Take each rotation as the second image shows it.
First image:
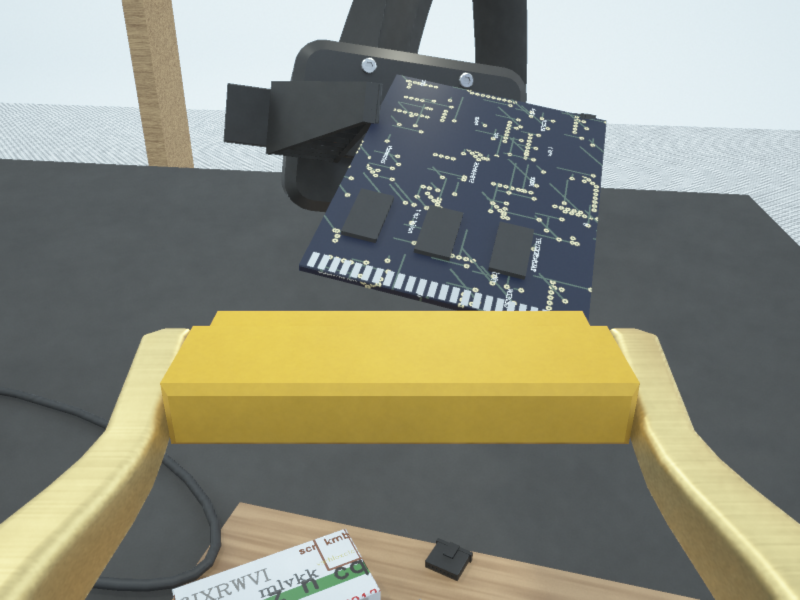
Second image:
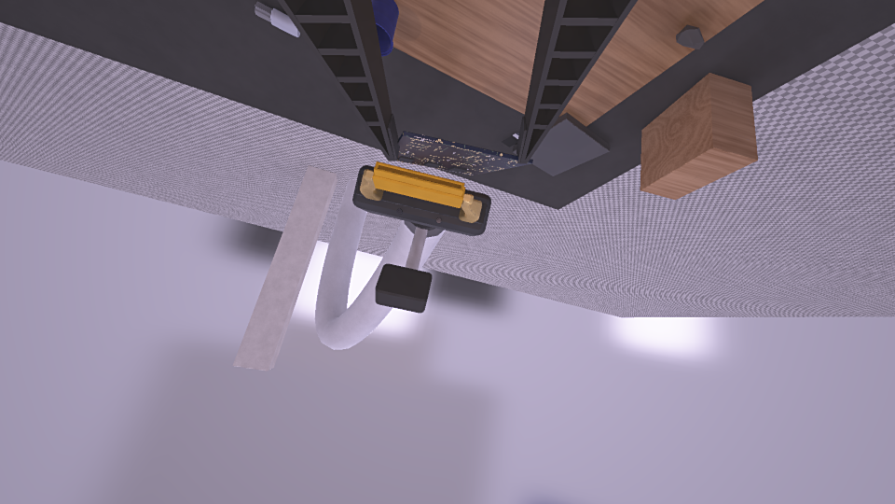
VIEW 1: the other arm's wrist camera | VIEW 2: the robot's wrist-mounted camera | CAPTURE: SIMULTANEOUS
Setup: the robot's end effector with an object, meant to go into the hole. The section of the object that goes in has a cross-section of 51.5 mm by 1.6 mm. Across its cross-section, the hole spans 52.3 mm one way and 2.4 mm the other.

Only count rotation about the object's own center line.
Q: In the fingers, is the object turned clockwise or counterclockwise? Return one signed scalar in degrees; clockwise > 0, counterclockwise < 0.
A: 7
